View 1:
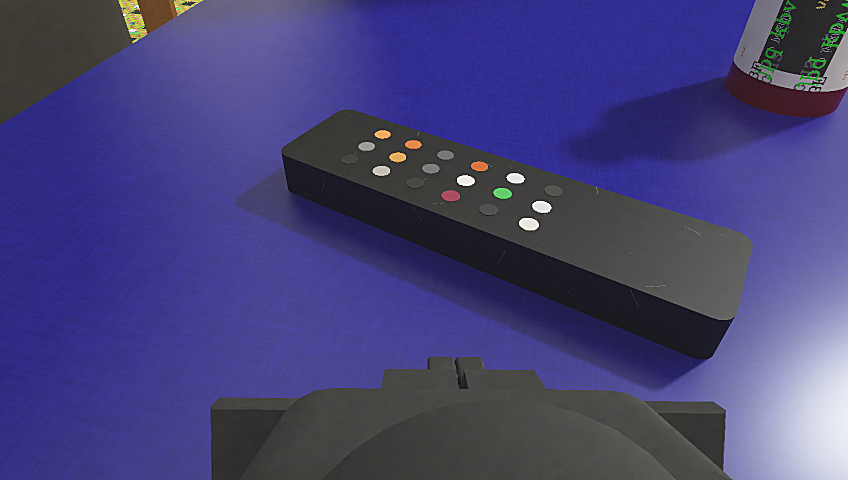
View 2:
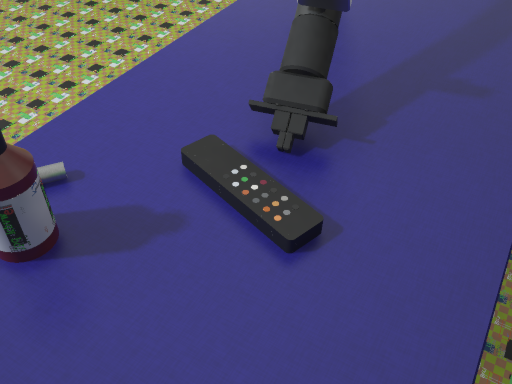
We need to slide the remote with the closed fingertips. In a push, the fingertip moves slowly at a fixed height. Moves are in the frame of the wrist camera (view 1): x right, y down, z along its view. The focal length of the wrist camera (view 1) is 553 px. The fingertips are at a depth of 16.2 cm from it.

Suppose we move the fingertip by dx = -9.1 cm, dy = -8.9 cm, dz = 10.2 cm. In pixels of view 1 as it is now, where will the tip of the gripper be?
[252, 142]

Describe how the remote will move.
It slides along with almost no turn.

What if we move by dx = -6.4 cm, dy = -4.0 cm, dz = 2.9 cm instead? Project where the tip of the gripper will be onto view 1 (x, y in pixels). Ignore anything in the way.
[263, 245]

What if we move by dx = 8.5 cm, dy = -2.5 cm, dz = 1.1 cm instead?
[723, 296]

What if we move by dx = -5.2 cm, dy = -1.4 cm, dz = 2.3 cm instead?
[296, 324]
